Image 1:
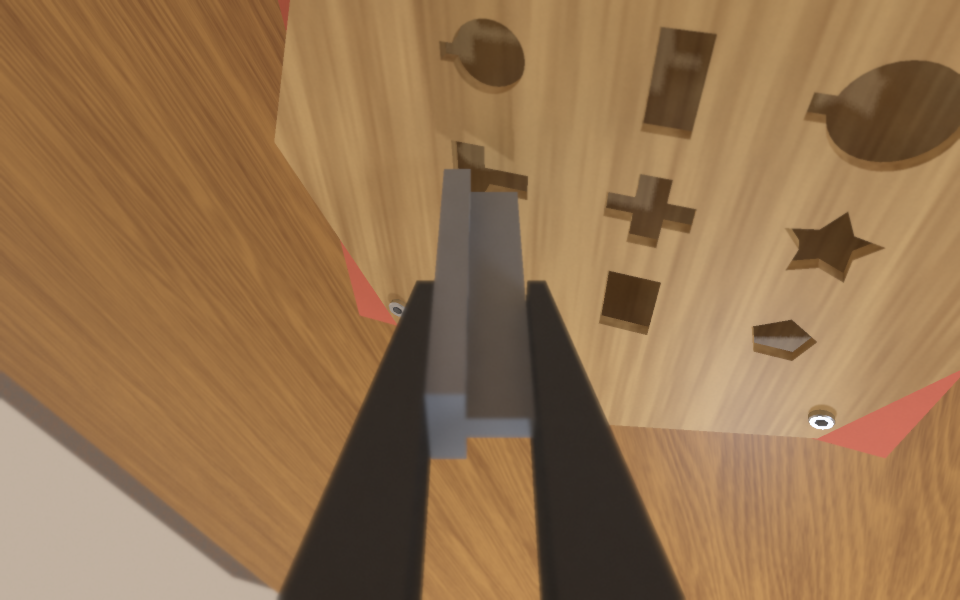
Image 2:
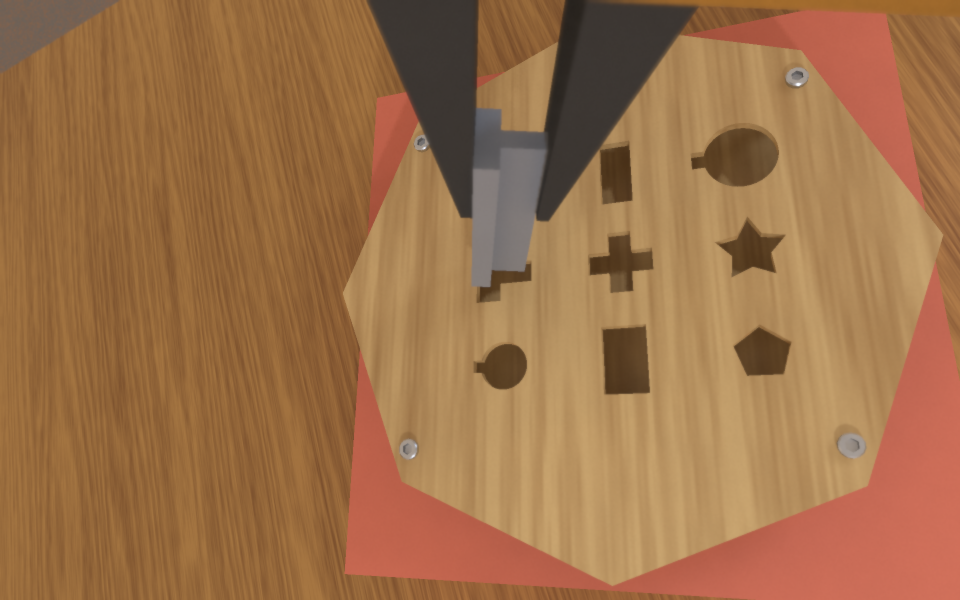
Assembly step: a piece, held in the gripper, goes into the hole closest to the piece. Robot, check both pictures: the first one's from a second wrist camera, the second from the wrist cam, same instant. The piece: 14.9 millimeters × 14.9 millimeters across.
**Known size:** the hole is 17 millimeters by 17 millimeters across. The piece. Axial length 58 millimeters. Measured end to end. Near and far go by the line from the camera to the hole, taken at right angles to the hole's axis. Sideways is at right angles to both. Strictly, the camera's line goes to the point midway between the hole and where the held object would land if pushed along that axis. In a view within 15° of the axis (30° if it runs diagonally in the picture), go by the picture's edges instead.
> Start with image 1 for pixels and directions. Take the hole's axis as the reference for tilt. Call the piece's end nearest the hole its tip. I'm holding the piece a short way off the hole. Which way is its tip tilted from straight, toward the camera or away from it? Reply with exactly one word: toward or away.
away

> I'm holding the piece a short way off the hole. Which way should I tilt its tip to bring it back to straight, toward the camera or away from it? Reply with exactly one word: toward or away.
toward

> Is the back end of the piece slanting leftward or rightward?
It slants rightward.

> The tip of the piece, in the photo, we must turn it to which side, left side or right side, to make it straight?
right

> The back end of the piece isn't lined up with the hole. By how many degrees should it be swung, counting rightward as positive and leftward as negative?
-16°

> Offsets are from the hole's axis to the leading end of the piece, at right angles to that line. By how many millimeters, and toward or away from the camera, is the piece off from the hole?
0.6 mm toward the camera.

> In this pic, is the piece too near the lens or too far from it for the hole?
Too near

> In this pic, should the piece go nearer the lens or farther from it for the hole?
Farther
